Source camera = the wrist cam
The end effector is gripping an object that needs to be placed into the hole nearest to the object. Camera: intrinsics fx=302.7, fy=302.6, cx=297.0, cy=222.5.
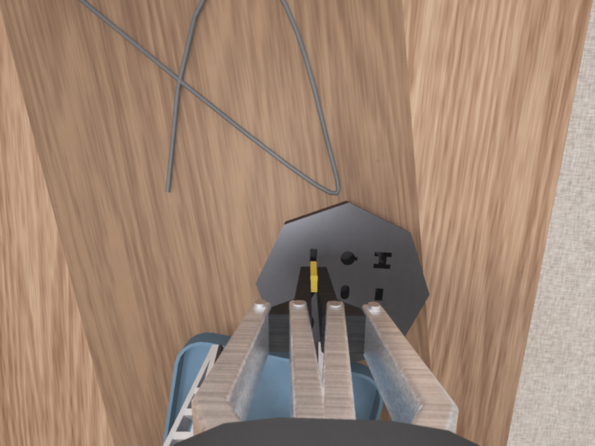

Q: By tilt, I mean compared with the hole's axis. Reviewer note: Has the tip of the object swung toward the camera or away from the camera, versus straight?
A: The tip has swung 2° away from the camera.
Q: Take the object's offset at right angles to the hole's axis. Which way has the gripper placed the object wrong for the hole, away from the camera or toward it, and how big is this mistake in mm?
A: Away from the camera, 4 mm.
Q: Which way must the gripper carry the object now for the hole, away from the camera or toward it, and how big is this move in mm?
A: Toward the camera, 4 mm.
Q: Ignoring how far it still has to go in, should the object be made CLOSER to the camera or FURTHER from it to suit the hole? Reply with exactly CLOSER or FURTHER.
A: CLOSER
